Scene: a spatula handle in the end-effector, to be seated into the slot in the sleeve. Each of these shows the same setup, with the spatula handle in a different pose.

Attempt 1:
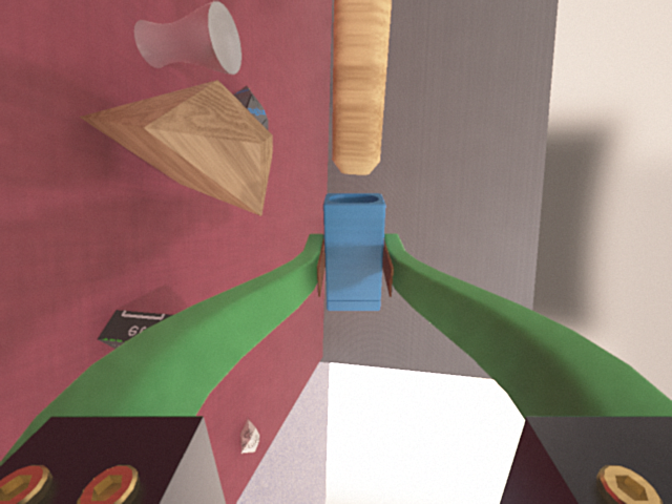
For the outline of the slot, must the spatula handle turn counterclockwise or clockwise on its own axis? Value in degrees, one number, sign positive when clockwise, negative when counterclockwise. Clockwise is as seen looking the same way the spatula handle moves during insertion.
-8
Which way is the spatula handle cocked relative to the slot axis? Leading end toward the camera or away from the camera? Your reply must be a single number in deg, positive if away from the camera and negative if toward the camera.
-1
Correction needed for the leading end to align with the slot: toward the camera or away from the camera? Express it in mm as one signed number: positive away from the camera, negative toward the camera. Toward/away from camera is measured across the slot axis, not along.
0
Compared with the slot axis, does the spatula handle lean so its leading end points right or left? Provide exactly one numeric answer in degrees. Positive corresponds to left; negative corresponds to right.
2
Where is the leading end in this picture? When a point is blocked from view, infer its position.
(355, 172)
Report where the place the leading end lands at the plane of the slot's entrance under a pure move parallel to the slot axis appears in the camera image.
(355, 198)
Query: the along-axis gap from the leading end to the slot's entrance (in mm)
8

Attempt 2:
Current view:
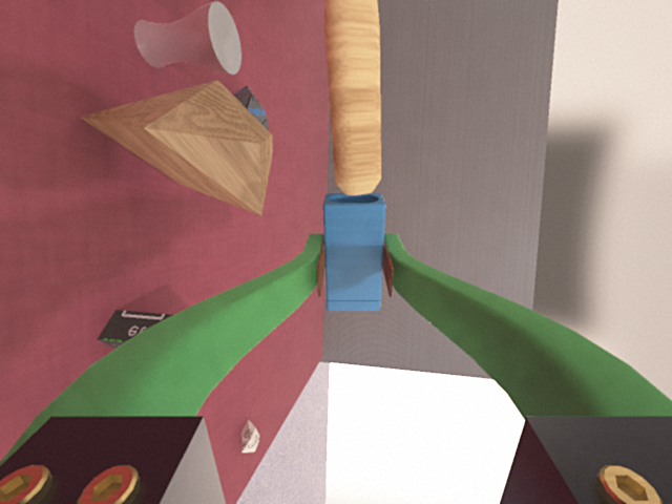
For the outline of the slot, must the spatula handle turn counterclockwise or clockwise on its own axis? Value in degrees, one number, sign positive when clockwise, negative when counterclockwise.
26
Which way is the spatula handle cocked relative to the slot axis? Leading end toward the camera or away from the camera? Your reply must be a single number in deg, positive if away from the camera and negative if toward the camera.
-3
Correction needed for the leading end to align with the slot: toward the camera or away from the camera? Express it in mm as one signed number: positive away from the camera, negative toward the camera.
3
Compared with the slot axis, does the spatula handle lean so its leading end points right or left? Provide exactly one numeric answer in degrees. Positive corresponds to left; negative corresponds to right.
-3
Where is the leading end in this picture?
(358, 192)
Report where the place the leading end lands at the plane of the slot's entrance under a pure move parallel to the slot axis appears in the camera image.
(358, 201)
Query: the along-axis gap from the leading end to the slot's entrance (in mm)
3

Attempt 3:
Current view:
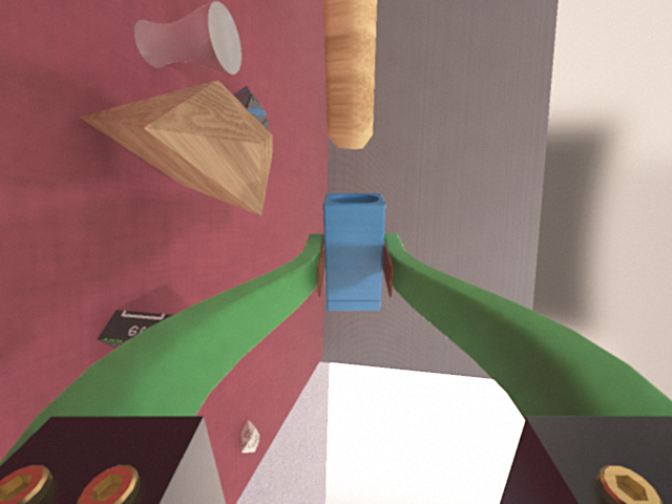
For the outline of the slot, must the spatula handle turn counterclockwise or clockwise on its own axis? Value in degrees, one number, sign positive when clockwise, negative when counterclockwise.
-35
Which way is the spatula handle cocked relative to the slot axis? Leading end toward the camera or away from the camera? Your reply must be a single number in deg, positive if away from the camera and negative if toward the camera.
0
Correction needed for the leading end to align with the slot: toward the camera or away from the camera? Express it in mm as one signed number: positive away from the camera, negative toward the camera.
-3
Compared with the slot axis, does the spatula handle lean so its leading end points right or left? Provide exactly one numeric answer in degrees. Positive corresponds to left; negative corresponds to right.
0
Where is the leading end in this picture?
(349, 147)
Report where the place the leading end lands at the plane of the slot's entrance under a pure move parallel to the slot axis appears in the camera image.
(349, 196)
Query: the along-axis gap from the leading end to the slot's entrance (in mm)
16

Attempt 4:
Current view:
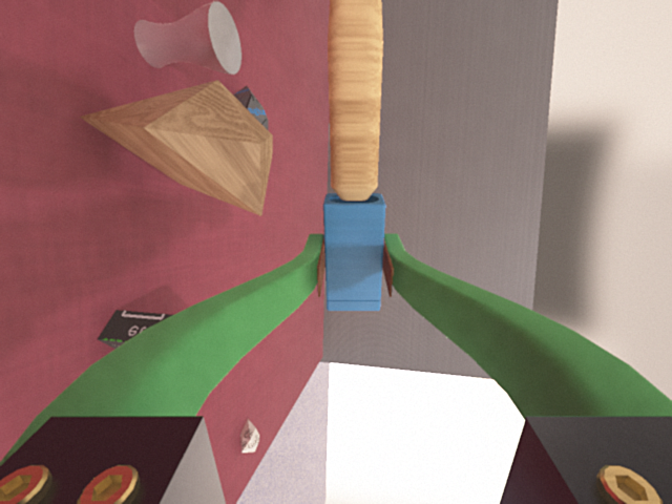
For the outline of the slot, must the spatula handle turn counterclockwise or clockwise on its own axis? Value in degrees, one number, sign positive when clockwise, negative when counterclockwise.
0
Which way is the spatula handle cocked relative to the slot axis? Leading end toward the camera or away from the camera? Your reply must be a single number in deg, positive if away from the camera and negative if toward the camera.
0
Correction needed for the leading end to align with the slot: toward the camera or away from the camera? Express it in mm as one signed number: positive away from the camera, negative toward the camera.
0
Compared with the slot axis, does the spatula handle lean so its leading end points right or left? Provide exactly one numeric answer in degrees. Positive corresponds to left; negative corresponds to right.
0
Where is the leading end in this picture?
(354, 198)
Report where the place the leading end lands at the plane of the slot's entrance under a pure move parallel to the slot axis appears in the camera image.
(354, 198)
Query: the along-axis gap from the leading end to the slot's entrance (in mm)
0

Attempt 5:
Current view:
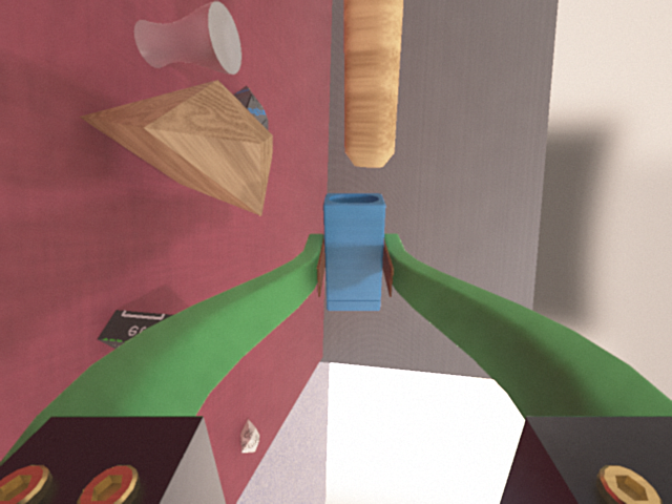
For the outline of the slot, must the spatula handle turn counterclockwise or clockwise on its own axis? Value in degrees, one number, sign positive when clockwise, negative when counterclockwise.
-24
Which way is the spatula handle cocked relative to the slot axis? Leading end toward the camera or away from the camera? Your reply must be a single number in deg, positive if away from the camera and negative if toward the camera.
0
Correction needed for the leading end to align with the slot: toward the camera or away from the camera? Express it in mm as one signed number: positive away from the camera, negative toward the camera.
4
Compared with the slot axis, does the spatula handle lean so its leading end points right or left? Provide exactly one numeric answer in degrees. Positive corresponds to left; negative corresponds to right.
0
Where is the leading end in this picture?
(368, 165)
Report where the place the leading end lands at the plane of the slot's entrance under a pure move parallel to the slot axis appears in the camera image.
(367, 201)
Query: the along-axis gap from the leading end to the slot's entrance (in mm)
11

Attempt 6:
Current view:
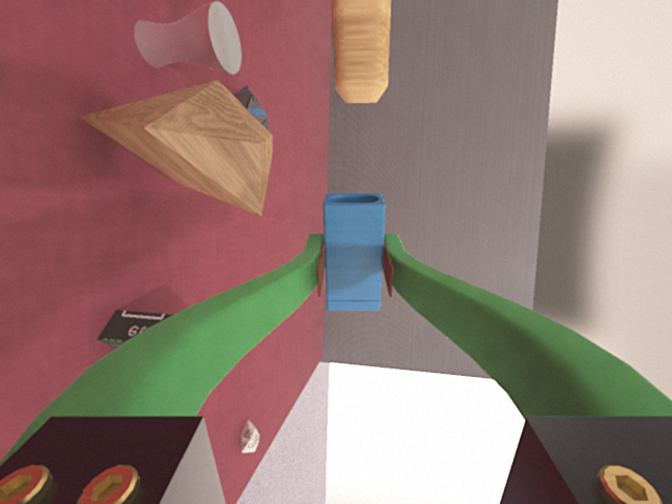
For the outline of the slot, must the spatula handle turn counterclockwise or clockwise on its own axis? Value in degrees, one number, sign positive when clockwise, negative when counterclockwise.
-5
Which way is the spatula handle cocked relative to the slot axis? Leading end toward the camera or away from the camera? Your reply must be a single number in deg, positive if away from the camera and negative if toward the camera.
3
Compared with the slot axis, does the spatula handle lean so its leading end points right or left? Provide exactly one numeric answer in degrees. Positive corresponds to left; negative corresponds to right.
-1
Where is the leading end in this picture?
(361, 102)
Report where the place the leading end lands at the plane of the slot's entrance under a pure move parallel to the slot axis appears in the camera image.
(359, 198)
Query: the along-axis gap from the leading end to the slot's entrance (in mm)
29

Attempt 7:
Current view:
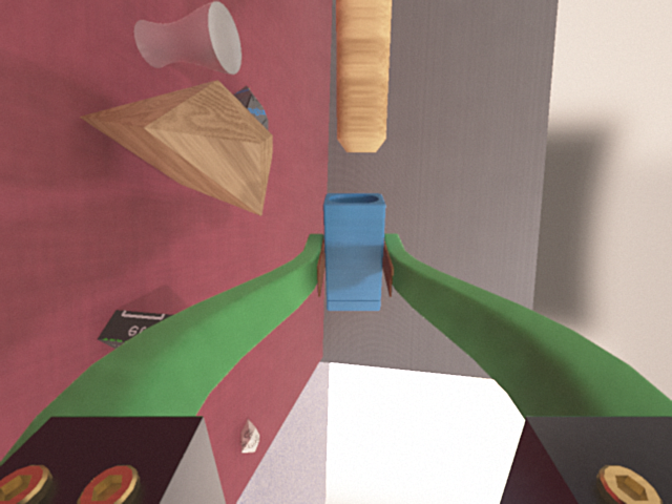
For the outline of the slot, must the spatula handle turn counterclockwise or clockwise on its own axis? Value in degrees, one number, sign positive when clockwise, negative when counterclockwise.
0
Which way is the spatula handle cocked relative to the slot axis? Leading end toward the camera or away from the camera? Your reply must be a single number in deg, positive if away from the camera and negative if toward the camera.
-6
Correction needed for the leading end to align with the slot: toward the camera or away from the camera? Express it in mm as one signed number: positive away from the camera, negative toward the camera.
-1
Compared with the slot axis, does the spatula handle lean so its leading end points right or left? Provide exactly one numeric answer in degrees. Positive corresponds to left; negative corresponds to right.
0
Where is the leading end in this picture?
(361, 152)
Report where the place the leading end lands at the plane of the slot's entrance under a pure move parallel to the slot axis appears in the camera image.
(360, 198)
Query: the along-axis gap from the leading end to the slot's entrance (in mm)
15

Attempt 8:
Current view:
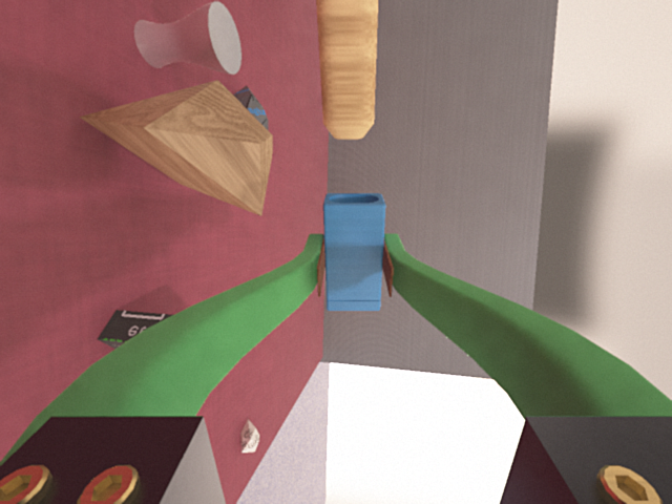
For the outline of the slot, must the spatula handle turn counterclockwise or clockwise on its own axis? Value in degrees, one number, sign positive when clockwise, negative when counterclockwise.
0
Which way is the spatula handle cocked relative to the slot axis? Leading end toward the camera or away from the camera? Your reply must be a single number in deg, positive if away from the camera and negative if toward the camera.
11
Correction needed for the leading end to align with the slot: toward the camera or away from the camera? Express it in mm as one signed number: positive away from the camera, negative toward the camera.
0
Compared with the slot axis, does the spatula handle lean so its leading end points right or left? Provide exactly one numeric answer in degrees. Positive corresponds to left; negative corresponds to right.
-1
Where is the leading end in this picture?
(348, 136)
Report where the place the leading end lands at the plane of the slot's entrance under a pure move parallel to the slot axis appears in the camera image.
(348, 198)
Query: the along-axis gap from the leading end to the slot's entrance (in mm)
20
